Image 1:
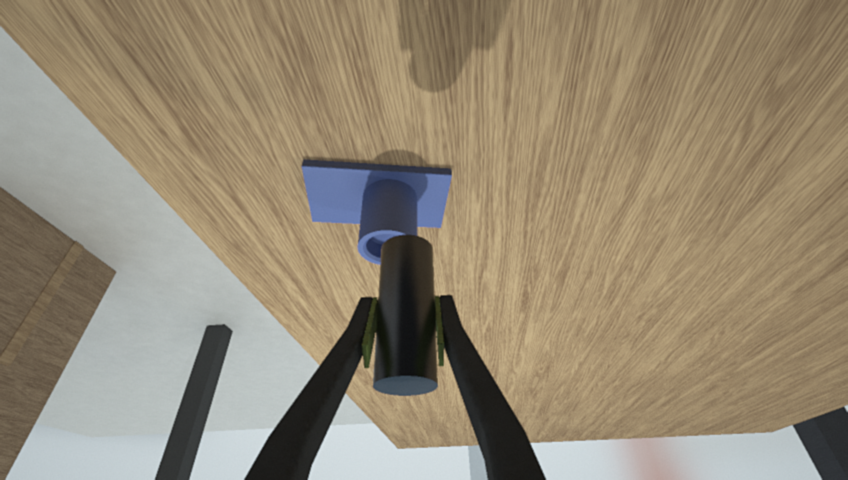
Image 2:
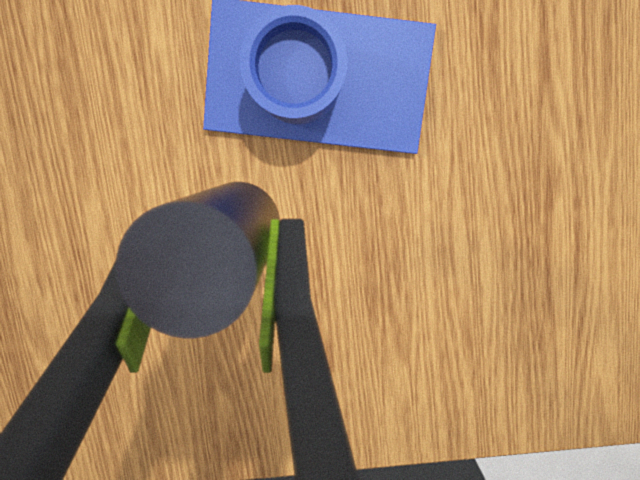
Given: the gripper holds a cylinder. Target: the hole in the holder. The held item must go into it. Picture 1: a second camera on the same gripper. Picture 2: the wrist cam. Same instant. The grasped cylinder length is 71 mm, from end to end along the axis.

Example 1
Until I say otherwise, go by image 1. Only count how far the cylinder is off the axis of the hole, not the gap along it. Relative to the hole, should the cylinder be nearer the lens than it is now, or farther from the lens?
Farther
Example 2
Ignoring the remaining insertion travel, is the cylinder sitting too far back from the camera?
No.
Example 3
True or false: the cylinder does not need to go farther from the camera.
False
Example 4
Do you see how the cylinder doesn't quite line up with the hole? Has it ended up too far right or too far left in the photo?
It's ended up too far right.
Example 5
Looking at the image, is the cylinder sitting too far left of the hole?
No
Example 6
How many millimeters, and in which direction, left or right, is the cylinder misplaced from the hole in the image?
12 mm, right
